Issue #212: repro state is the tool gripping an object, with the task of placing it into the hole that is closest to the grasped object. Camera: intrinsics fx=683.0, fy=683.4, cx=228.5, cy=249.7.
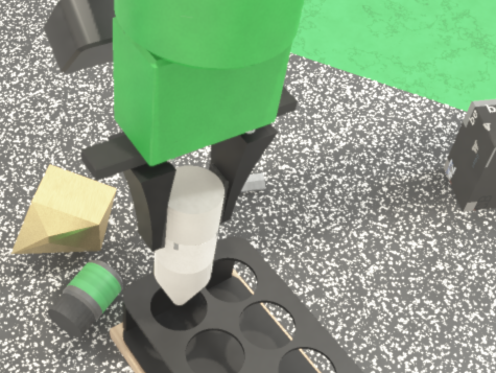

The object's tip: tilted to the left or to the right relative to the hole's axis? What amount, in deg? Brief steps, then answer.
Tip at (179, 299)
50 mm back along its center line: (186, 236)
If it were straight, that would be at (186, 236)
The difference has a component of 0.2 px to the right
At about 2.26 px/mm, that's 0.2 / 2.26 = 0.1 mm
Its back end leans asin(0.1 / 50) = 0° that way
So: 0 degrees
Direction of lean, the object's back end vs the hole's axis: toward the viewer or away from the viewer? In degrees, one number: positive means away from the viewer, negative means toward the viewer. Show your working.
If it were straight, the object would be seen about 34° from end-on
It's seen about 34° from end-on
Its back end leans 34 - 34 = 0°
So: 0
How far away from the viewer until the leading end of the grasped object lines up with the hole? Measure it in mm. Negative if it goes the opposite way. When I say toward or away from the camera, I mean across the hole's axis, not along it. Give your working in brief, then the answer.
Tip at (179, 299), hole at (178, 306)
Gap along the axis ≈ 4.9 mm
Pushed straight in, it lands at (178, 304)
Its miss has a component of 1.4 px away from the viewer
Scale that way ≈ 1.65 px/mm
Offset = 1.4 / 1.65 = 0.8 mm
So: -0.8
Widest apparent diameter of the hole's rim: 57 px
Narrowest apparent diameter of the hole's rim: 48 px
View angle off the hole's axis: 34 degrees
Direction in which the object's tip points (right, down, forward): [-0.12, 0.61, 0.78]
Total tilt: 0 degrees
